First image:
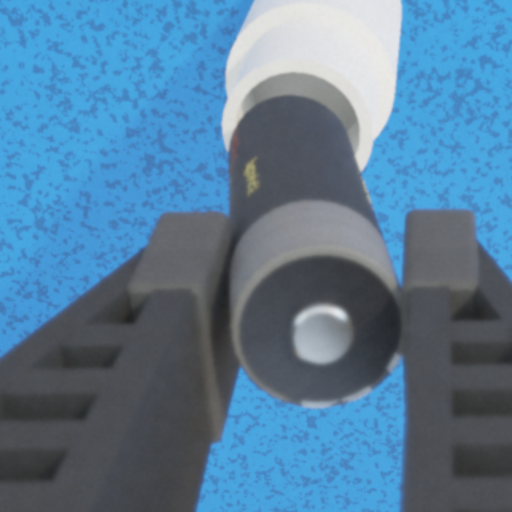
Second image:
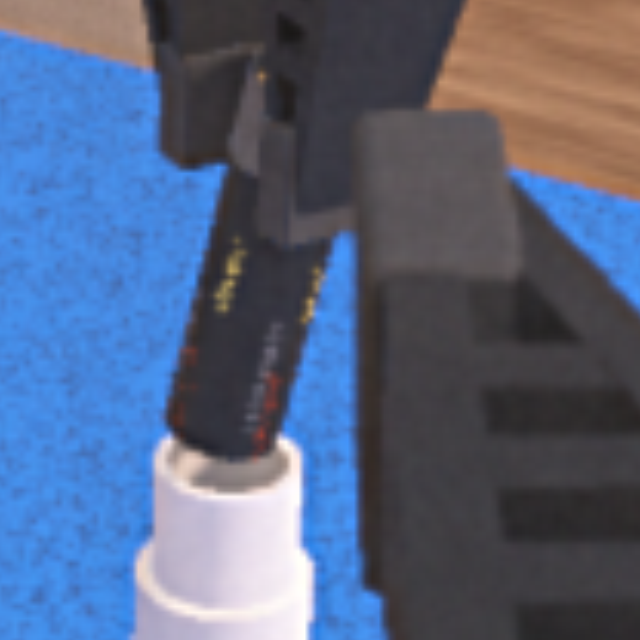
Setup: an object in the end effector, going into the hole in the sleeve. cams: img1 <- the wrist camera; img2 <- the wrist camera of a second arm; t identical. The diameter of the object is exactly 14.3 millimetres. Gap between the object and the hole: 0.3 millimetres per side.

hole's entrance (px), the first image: (297, 132)
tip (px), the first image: (290, 154)
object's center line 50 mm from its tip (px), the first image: (321, 330)
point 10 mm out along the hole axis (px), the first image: (289, 165)
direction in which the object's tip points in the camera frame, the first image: [-0.16, -0.40, 0.90]
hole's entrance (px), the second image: (228, 460)
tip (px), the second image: (221, 428)
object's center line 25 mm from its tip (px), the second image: (266, 258)
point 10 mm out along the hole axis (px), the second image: (231, 390)
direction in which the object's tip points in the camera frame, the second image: [-0.23, 0.81, 0.54]
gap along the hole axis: 5 mm
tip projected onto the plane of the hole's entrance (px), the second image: (219, 460)
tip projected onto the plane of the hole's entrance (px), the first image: (294, 139)
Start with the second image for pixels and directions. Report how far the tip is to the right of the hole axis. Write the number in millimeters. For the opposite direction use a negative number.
-1
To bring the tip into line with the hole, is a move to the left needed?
no
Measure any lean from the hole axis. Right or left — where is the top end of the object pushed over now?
It is pushed over to the right.
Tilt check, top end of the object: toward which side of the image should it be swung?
Left
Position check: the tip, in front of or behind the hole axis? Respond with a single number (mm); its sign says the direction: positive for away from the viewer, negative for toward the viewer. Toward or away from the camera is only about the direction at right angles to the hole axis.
0
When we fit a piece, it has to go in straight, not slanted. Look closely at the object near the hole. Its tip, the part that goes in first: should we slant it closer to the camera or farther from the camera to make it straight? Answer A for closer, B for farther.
A
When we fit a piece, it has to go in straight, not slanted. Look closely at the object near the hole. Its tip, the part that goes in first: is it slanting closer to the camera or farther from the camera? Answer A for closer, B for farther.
B
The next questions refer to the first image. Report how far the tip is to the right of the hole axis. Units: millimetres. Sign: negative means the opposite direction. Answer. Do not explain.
0
